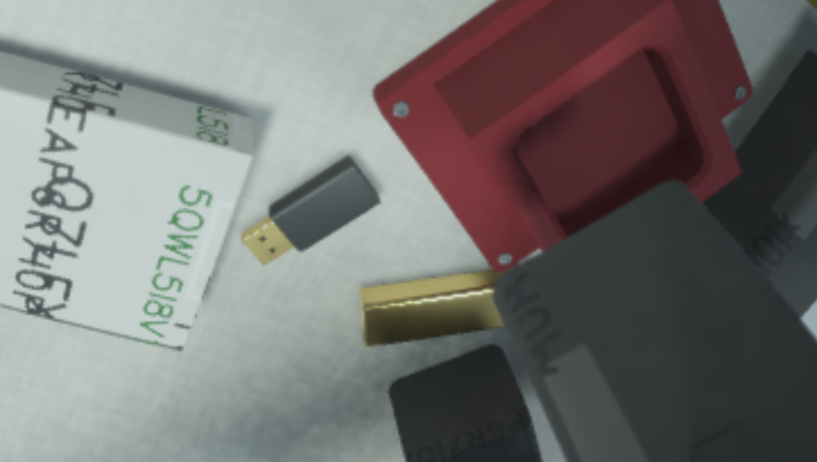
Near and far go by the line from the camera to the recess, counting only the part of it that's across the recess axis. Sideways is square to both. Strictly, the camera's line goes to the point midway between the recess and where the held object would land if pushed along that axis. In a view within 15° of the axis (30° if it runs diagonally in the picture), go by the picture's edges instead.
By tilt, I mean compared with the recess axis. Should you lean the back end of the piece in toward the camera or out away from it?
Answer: toward
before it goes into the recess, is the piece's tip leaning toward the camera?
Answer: yes
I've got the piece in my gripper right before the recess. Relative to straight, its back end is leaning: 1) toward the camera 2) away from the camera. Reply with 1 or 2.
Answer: 2
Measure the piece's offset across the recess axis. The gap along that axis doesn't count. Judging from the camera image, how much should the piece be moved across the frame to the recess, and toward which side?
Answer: 21.4 mm toward the right
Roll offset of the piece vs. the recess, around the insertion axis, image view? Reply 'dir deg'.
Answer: cw 6
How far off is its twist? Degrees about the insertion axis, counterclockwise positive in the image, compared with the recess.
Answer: -6
